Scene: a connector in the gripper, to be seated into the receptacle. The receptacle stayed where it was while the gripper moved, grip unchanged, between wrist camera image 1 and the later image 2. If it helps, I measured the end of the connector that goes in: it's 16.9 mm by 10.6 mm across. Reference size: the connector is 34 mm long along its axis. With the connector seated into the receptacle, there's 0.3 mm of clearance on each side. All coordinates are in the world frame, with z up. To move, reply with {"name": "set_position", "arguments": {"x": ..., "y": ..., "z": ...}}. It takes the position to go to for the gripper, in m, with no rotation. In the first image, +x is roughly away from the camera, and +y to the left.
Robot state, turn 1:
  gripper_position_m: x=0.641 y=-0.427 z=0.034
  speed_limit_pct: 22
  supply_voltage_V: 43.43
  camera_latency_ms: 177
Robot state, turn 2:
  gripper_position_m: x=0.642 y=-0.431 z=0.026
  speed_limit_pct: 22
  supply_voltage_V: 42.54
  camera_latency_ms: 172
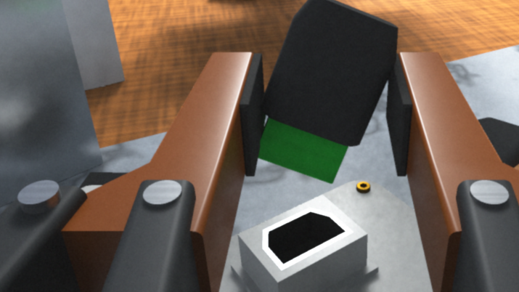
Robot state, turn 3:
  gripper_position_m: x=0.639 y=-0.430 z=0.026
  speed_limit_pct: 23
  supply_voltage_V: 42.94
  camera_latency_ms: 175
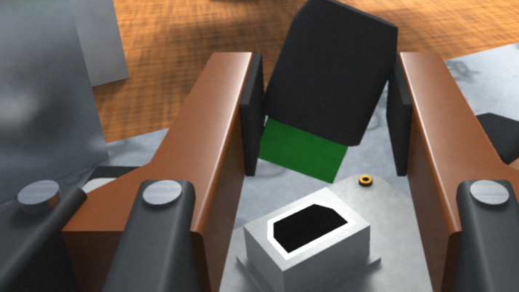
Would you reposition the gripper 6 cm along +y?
{"name": "set_position", "arguments": {"x": 0.639, "y": -0.370, "z": 0.026}}
